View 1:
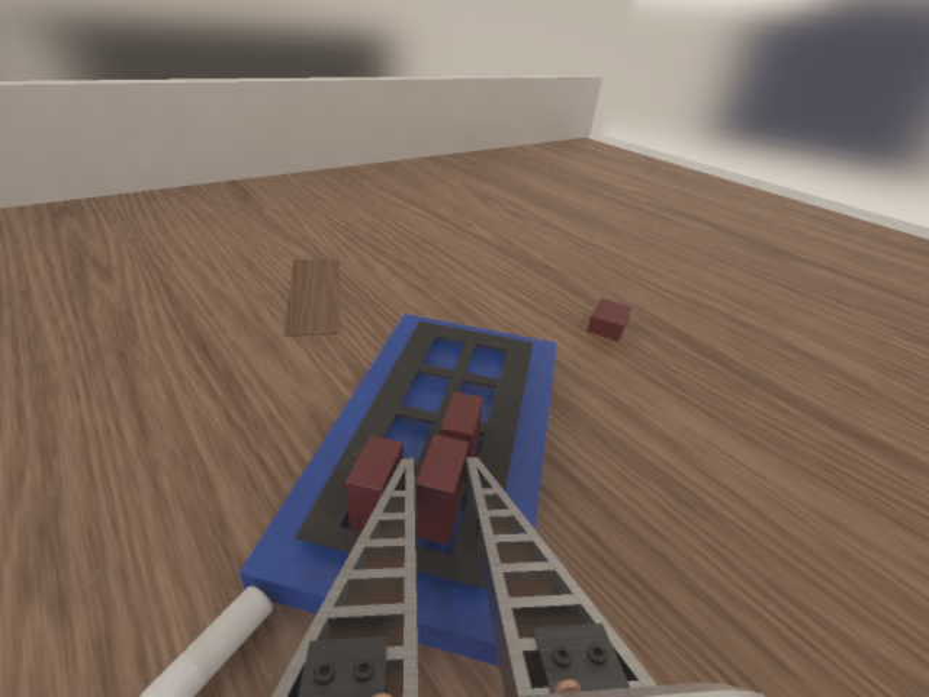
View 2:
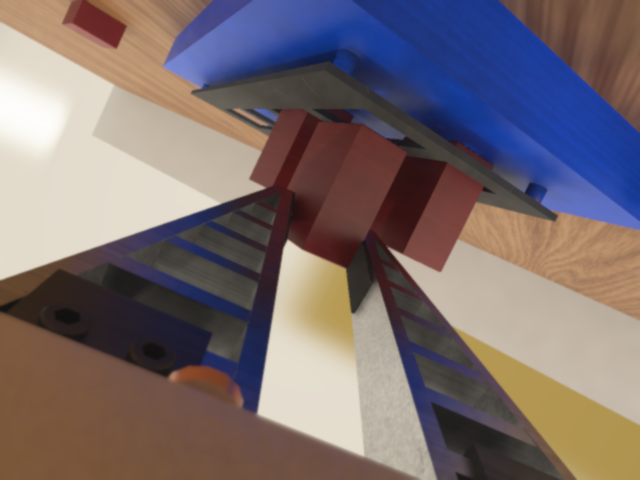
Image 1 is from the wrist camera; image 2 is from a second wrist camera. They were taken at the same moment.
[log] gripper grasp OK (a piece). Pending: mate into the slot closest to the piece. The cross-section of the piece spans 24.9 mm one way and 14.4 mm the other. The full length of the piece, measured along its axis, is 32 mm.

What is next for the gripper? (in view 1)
It's lined up and straight, so push it straight in.

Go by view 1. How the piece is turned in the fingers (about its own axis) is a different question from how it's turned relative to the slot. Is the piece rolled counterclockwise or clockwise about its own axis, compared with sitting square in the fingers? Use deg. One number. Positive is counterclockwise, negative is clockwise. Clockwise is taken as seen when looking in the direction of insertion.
-18

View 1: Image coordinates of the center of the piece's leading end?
x=439, y=514

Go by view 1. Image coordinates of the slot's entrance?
x=438, y=516

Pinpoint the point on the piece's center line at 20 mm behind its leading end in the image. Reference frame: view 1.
x=441, y=482

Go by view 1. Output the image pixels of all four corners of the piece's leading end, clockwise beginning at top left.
x=430, y=486, x=462, y=493, x=448, y=545, x=413, y=536

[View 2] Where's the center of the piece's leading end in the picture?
x=360, y=135

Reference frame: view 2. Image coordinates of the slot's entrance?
x=365, y=127

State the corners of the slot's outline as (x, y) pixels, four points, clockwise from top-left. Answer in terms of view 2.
x=311, y=108, x=363, y=108, x=427, y=149, x=366, y=141

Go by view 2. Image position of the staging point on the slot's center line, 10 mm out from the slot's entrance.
x=348, y=162

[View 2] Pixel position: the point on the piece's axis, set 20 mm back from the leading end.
x=327, y=204

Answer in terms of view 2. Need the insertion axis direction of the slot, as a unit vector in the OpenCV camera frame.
[0.44, -0.90, -0.05]

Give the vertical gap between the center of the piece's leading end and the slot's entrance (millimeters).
2.3

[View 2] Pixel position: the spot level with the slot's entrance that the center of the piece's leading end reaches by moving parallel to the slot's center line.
x=364, y=126

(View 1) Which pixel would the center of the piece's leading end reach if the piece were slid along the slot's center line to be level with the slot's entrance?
x=439, y=517
